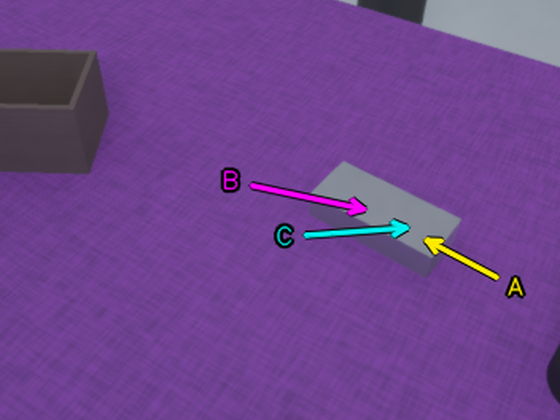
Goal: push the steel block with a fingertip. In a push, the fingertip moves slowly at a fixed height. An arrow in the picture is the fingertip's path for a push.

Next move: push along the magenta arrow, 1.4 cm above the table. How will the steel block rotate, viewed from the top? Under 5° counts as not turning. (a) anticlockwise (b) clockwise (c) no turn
c
